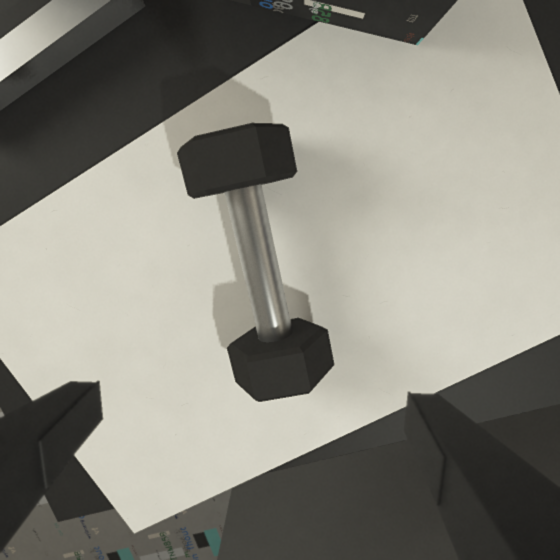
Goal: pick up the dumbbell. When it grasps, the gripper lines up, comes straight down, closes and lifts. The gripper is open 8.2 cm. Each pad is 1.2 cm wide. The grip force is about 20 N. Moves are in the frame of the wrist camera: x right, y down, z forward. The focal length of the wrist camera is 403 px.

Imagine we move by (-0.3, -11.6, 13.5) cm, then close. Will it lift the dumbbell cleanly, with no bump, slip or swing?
No

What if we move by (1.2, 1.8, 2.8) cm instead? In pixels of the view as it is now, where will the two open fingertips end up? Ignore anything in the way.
(174, 426) and (416, 435)

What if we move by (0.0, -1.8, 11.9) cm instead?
(194, 306) and (339, 310)
